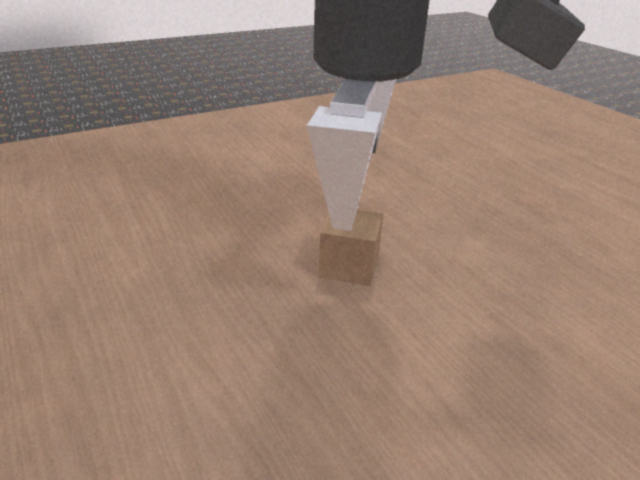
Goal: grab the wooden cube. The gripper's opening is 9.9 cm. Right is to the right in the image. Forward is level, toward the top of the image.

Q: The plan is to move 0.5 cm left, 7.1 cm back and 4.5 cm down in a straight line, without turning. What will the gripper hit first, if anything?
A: The wooden cube
